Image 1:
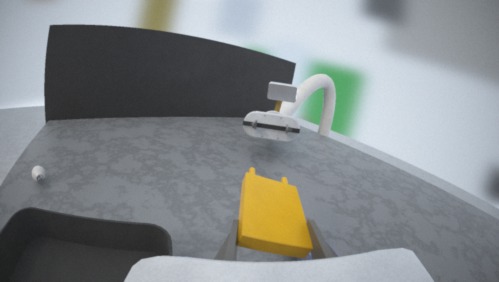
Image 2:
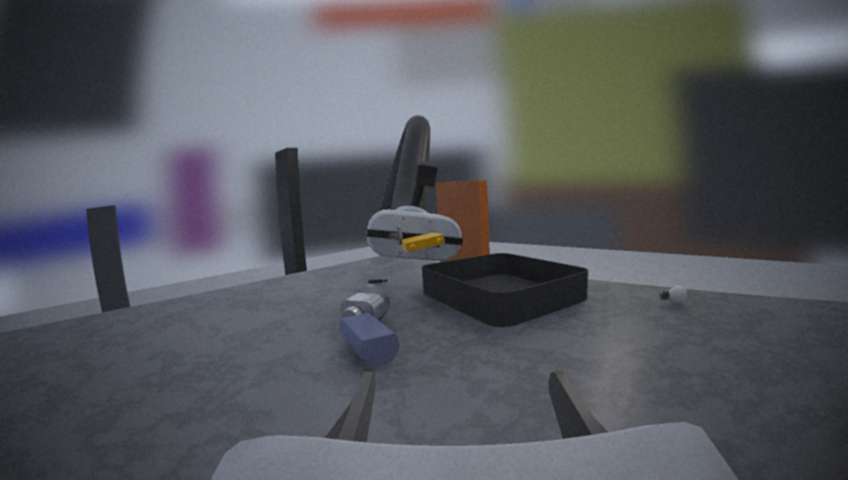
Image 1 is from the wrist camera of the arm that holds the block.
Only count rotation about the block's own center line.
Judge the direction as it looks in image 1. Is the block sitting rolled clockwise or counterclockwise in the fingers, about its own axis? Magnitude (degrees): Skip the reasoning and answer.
Clockwise, 18°
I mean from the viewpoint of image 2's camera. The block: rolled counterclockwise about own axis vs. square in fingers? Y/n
Yes
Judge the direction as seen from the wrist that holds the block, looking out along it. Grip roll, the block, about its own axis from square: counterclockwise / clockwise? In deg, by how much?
Clockwise, 18°
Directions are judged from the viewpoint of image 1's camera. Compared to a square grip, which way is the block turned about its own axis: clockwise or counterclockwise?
Clockwise
